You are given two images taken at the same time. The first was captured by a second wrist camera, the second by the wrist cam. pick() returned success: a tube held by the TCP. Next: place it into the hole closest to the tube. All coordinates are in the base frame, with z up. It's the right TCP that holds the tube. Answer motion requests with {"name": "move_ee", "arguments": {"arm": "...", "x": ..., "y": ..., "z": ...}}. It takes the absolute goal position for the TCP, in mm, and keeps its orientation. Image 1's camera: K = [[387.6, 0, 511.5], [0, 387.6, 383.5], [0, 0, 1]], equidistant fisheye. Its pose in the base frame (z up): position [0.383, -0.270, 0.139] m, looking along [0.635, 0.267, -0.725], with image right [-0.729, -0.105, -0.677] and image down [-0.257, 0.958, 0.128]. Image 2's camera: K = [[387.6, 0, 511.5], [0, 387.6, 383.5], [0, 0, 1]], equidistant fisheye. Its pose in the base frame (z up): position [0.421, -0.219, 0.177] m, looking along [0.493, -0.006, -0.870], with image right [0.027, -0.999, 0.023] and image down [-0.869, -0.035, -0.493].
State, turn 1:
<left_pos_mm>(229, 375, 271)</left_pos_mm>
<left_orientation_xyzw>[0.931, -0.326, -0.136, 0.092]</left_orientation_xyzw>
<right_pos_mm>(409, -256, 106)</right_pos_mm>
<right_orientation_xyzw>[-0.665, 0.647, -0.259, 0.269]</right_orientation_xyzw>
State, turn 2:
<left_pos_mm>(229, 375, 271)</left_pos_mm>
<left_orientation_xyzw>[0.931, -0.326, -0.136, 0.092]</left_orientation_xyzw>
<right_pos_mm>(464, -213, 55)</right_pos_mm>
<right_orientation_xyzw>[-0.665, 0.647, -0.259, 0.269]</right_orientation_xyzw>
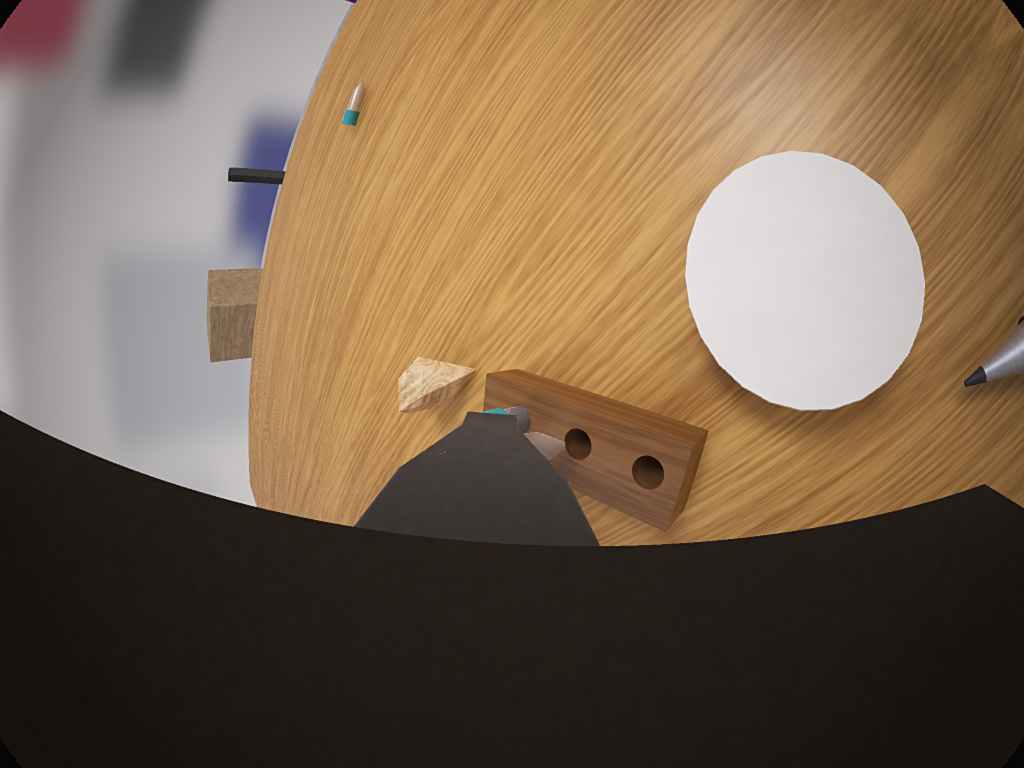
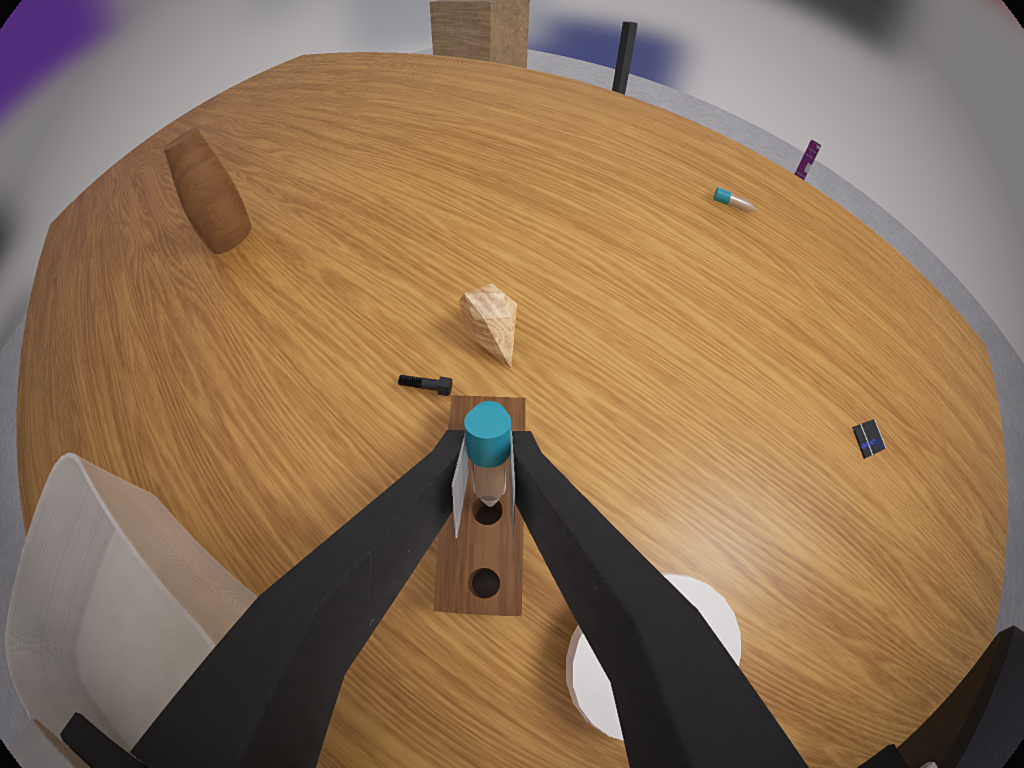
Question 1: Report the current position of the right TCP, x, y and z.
(464, -213, 55)
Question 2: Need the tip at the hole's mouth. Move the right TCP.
{"name": "move_ee", "arguments": {"arm": "right", "x": 463, "y": -212, "z": 47}}
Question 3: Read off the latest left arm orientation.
[0.931, -0.326, -0.136, 0.092]
